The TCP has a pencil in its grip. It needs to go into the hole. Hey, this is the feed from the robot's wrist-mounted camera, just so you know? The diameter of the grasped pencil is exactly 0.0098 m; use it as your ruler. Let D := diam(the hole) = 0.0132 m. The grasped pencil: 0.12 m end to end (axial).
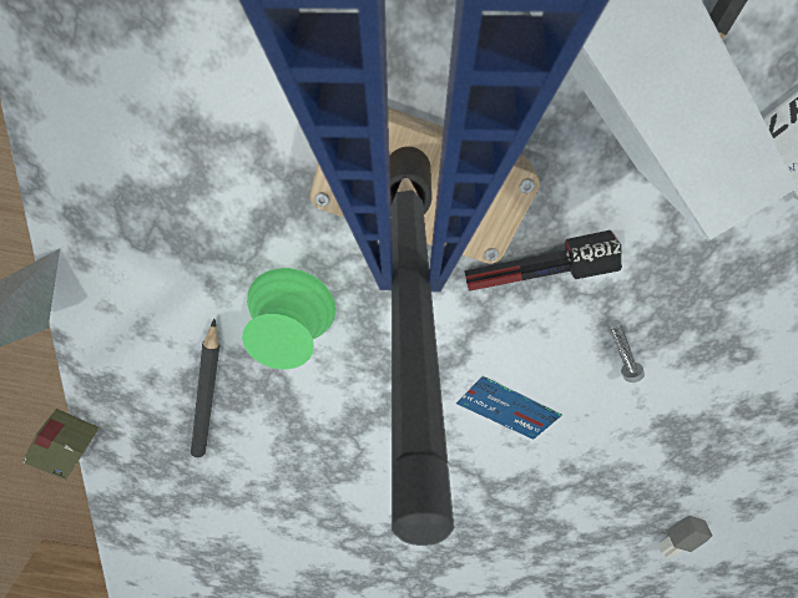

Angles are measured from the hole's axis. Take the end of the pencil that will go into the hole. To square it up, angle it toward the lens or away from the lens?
Away from the lens

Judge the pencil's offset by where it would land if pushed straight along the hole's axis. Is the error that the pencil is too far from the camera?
No

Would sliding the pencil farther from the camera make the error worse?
No

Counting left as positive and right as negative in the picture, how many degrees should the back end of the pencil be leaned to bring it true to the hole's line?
3.3°

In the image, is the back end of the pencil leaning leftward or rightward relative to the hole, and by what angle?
Rightward, 3.3°
